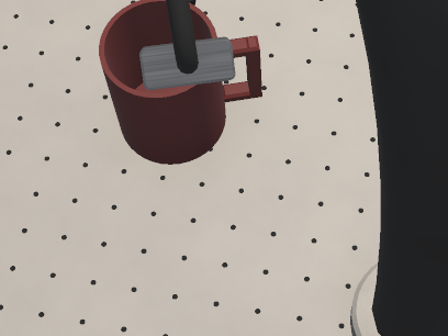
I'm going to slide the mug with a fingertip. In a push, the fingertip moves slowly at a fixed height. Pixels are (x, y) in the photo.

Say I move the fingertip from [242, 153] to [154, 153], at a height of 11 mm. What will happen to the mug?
It slides, and turns clockwise by about 25° (seen from above).
